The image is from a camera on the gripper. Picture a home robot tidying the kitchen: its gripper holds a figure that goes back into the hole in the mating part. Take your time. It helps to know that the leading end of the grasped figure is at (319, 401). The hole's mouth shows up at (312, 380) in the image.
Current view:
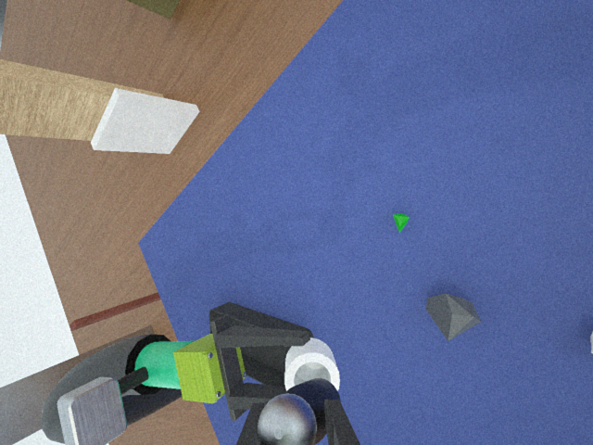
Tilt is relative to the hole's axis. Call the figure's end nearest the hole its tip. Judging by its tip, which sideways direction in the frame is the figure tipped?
Right

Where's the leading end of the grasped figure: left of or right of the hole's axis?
Right

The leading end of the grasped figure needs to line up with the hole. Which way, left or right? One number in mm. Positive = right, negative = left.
-2.6

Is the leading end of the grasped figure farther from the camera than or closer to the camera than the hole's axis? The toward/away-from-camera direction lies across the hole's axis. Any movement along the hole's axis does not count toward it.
Closer

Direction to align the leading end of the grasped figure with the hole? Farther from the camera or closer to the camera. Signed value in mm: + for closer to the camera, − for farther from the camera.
-1.9

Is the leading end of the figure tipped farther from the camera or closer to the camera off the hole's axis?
Farther

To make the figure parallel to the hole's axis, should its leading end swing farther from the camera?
No

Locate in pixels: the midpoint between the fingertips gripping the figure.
(296, 413)

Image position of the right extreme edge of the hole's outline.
(330, 377)

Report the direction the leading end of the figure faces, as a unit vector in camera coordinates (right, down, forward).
[0.24, 0.39, 0.89]

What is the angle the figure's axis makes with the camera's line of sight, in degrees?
12

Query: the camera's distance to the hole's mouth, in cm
24.3 cm

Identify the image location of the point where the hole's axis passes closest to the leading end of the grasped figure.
(315, 405)

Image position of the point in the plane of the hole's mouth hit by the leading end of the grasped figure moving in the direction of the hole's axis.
(315, 377)
